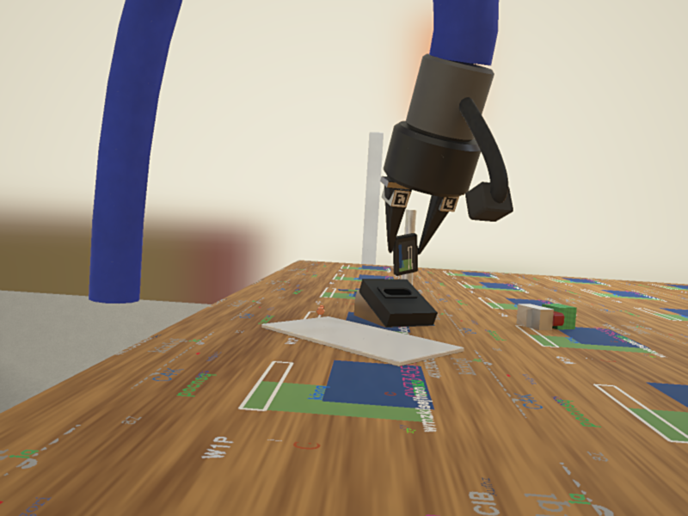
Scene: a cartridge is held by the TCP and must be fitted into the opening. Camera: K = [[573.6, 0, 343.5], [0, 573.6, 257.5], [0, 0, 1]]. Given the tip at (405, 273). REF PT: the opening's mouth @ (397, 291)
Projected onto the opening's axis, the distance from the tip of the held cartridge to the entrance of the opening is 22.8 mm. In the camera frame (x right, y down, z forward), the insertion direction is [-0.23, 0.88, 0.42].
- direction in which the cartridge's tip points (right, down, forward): [0.06, 0.93, 0.36]
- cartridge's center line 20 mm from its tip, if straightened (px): (411, 256)
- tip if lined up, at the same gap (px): (403, 272)
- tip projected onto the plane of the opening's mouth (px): (400, 291)

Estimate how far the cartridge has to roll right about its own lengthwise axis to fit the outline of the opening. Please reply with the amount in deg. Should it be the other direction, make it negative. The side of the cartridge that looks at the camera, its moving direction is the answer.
3

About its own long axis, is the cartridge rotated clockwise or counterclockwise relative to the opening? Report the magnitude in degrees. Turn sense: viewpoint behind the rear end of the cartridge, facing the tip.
3 degrees clockwise

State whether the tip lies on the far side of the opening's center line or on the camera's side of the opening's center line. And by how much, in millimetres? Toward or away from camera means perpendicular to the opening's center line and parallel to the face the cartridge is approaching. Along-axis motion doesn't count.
Can't tell exactly from this view: somewhere between 6 mm to the camera's side and 5 mm to the far side. I'd look again from closer, or from another side.

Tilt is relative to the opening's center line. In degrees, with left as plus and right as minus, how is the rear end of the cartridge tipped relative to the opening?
+17°

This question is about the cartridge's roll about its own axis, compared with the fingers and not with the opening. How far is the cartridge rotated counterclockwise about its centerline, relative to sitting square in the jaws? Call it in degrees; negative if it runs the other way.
-1
